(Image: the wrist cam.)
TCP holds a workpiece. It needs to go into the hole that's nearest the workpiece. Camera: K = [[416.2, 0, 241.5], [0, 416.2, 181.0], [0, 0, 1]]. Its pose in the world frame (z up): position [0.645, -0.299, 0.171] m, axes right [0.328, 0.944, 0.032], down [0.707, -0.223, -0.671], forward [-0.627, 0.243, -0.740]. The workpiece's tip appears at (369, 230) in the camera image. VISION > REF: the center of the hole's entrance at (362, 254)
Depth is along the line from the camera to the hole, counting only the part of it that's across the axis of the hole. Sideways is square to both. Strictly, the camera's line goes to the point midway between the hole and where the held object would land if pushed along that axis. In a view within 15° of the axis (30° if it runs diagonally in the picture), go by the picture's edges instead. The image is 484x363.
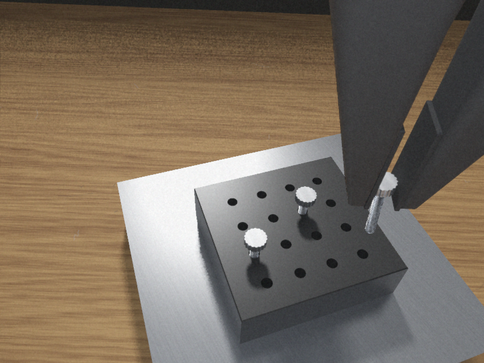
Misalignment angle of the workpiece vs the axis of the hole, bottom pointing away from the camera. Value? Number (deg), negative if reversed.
+3.6
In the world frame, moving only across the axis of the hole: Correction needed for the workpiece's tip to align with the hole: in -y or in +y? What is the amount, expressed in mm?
0.4 mm +y
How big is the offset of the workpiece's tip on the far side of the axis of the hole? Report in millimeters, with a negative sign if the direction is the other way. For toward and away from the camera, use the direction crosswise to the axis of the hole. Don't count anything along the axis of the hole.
+0.4
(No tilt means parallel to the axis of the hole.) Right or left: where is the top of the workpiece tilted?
left
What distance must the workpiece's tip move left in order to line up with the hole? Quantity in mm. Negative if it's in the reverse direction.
-1.0
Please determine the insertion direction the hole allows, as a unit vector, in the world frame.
[0.00, 0.00, -1.00]
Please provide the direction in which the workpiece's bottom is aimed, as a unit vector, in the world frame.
[0.02, 0.10, -0.99]
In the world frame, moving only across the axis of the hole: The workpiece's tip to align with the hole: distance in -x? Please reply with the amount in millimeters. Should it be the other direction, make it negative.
-1.0
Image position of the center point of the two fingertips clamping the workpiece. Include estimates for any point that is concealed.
(378, 194)
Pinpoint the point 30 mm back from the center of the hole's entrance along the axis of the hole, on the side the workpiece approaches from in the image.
(389, 195)
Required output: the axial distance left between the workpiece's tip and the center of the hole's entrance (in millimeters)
12.4
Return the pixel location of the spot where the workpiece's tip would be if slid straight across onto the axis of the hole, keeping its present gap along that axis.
(372, 232)
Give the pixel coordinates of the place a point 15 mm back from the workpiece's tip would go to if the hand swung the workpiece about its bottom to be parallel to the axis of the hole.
(383, 199)
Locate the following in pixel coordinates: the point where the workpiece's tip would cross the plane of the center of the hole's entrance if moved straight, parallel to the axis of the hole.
(360, 251)
